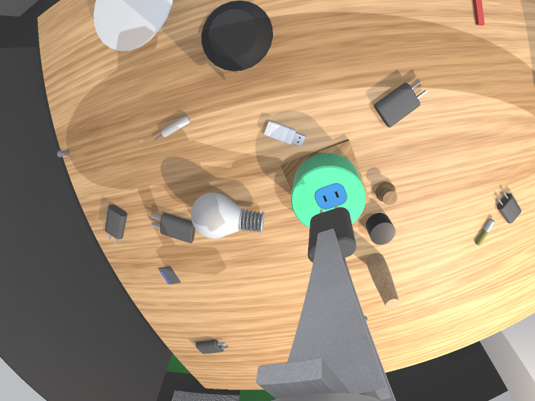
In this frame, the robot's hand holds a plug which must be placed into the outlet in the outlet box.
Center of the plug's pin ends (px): (329, 209)
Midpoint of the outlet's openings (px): (330, 196)
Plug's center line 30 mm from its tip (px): (330, 227)
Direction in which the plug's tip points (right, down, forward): [0.03, -0.28, 0.96]
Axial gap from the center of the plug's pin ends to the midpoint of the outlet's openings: 50.6 mm
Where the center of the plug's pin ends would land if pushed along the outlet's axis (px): (326, 184)
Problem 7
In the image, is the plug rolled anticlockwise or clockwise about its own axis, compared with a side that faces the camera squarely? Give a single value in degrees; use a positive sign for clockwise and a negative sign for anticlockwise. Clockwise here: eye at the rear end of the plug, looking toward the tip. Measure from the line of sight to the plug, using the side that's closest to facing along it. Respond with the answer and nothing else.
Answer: -16
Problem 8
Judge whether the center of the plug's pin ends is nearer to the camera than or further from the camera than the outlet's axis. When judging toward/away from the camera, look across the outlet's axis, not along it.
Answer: Nearer
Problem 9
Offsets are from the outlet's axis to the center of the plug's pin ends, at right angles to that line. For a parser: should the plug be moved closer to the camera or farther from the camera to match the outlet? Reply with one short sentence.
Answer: It should be moved farther from the camera.
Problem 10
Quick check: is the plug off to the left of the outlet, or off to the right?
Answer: It's off to the left.
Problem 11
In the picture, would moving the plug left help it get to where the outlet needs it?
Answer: No
